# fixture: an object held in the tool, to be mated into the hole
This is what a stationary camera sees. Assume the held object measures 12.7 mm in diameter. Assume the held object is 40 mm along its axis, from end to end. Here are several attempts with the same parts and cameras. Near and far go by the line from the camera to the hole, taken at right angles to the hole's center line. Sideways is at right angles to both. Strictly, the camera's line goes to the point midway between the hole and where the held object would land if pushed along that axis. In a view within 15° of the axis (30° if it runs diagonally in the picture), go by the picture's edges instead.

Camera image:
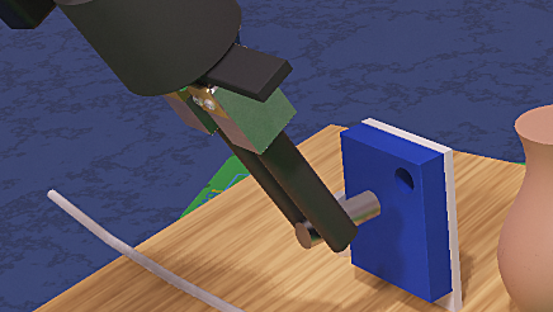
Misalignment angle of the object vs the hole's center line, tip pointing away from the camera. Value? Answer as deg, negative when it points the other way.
-3

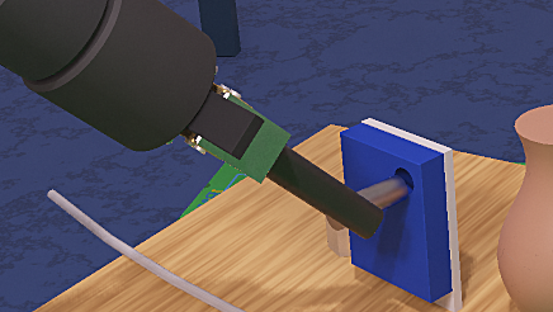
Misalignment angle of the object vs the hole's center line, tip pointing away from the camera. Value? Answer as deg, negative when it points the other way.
-2

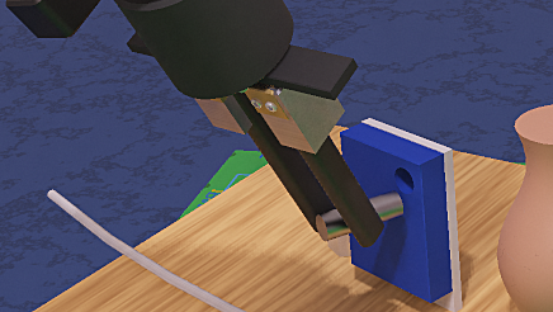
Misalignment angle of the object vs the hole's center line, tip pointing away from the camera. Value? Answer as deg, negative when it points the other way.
-13

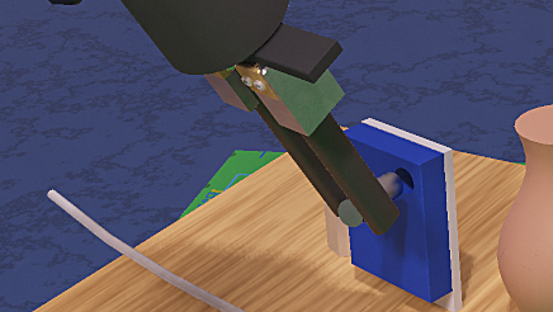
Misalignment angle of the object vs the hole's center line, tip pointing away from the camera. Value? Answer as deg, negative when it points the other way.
21

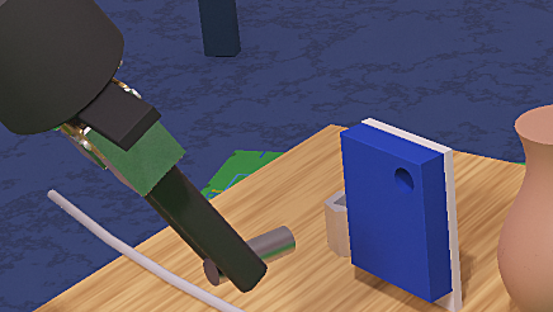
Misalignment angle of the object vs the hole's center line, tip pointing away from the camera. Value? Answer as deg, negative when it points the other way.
-3
